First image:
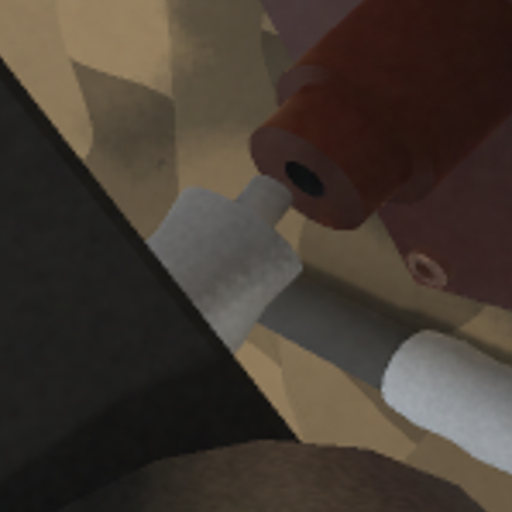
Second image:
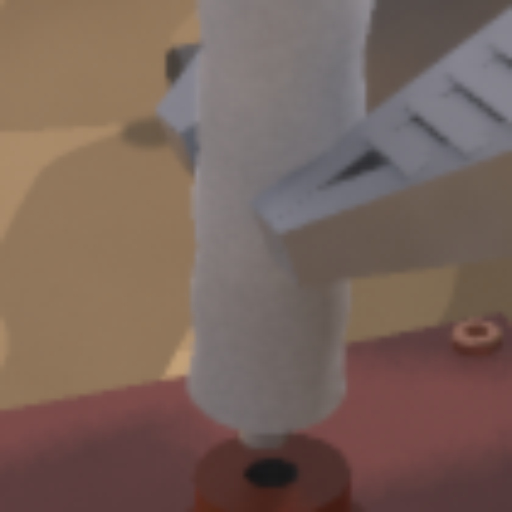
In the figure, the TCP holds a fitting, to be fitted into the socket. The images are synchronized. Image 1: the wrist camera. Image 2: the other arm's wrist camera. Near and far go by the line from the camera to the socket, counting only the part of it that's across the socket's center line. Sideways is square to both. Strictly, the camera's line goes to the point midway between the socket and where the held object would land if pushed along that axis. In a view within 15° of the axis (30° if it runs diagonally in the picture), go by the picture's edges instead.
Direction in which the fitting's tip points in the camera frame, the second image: [0.00, 0.84, 0.54]
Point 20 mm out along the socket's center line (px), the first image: (145, 329)
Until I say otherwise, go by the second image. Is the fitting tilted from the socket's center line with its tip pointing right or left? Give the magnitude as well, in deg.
Left, 4°
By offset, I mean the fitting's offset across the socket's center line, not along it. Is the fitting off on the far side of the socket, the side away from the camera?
Yes
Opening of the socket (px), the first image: (304, 179)
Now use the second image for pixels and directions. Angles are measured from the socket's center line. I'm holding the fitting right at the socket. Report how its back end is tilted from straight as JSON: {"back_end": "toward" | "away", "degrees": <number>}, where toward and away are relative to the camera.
{"back_end": "toward", "degrees": 7}
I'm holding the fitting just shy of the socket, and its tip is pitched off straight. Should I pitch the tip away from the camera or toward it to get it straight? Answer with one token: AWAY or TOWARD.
TOWARD
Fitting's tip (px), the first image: (274, 188)
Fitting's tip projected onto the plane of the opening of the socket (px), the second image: (264, 464)
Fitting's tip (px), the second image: (263, 433)
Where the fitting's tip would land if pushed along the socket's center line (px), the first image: (297, 167)
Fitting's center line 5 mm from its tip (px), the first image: (240, 231)
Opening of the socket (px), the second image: (271, 473)
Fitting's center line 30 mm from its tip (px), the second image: (280, 101)
